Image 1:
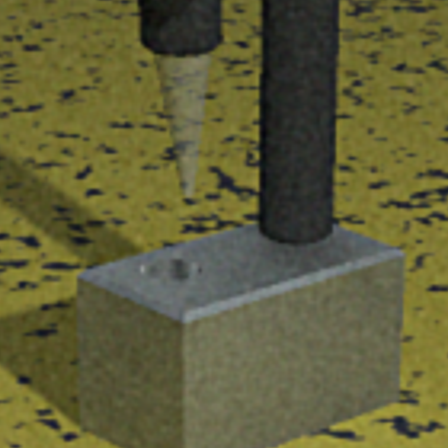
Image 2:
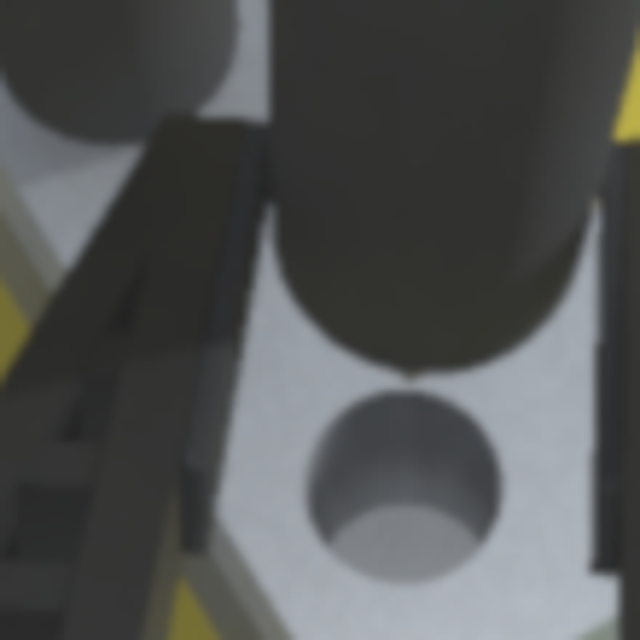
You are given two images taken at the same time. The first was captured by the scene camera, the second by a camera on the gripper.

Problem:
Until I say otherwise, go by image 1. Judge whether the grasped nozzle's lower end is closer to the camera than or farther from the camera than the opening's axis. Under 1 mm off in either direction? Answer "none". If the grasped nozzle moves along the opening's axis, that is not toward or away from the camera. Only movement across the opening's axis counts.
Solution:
none

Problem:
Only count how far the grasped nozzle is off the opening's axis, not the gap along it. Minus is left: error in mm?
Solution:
3.1 mm

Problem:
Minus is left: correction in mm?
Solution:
-3.1 mm

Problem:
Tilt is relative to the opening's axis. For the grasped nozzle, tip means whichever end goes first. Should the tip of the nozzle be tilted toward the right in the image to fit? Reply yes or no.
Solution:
no

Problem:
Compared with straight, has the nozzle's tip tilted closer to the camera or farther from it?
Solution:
Farther from the camera.

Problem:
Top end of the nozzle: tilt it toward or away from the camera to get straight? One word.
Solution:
away

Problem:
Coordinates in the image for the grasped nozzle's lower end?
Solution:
(187, 194)

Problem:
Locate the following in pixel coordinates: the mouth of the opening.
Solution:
(171, 269)

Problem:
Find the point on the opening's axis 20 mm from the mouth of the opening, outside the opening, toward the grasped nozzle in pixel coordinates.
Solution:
(170, 167)

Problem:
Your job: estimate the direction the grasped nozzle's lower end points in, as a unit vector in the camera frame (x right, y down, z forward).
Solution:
[-0.02, 0.86, 0.51]

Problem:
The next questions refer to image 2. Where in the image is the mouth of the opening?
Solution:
(403, 486)

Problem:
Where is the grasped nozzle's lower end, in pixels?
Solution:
(410, 363)

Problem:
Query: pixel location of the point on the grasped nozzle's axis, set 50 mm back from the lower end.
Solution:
(444, 93)

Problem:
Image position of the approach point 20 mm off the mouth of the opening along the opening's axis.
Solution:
(402, 394)

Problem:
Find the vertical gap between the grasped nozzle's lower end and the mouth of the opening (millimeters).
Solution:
14.9 mm

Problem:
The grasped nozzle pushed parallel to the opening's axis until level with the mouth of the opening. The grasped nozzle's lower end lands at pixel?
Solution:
(410, 433)

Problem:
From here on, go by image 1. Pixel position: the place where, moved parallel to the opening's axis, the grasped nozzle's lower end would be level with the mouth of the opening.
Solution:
(187, 269)

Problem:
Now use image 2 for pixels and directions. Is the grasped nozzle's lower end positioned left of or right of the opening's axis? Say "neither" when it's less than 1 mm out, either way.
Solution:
neither
